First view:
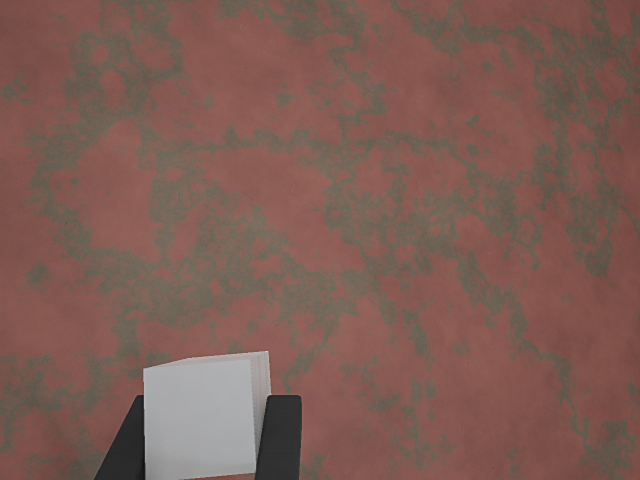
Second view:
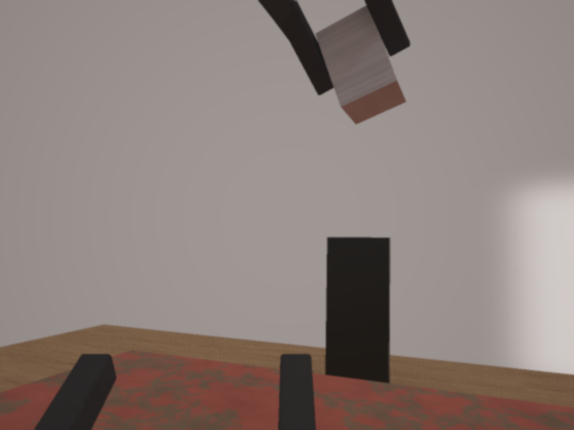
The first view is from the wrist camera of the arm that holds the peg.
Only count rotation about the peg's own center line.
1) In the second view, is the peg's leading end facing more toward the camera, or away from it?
Toward
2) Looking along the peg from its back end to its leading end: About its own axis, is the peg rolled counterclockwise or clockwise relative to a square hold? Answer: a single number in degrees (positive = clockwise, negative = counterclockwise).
-5
